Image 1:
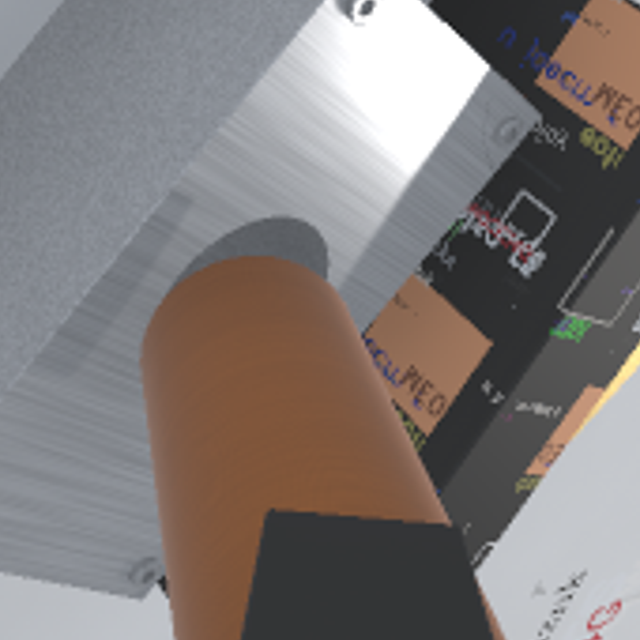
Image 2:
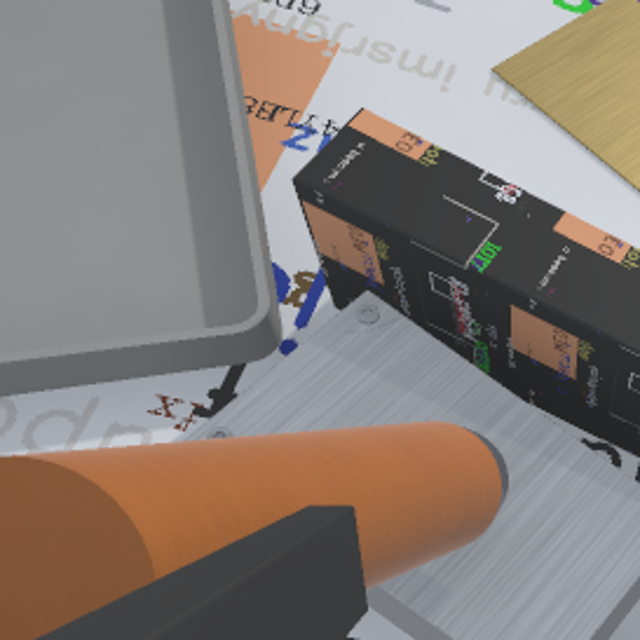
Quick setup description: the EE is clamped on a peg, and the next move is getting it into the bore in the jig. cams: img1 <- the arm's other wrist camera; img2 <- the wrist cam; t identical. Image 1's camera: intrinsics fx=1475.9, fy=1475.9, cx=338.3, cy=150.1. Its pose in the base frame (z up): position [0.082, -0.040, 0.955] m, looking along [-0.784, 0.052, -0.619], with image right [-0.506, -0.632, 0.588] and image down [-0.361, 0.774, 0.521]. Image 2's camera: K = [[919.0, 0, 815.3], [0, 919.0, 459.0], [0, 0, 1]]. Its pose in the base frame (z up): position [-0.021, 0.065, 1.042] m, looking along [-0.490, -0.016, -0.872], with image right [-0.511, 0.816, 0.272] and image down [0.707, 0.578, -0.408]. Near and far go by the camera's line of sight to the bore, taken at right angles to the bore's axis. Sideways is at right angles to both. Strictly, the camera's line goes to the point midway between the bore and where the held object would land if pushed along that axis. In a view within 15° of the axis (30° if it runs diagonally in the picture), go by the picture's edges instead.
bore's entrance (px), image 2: (442, 481)
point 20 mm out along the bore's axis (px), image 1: (328, 396)

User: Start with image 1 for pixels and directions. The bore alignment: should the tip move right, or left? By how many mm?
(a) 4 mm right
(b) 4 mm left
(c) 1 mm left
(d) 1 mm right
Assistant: a

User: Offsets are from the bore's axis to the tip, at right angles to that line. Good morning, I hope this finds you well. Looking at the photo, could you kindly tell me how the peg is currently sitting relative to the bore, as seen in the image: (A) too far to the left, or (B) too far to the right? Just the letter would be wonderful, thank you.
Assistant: A

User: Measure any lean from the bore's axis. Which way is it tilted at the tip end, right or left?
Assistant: right

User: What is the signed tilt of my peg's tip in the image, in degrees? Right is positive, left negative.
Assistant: 10°
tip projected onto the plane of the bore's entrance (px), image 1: (210, 314)
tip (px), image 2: (436, 486)
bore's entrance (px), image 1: (242, 305)
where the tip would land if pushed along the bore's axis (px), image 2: (439, 503)

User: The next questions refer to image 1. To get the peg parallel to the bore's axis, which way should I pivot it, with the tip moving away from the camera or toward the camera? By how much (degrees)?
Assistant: toward, 32 degrees

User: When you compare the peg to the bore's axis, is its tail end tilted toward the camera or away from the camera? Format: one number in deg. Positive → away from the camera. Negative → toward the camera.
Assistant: -32

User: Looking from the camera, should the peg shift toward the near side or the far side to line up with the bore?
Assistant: Far side

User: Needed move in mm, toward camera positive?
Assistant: -3 mm
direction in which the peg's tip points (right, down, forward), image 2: [0.00, -0.08, 1.00]
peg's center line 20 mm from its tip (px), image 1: (271, 429)
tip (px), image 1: (250, 358)
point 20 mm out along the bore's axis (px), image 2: (434, 444)

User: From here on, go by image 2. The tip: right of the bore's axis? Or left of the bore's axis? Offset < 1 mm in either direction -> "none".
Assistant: left
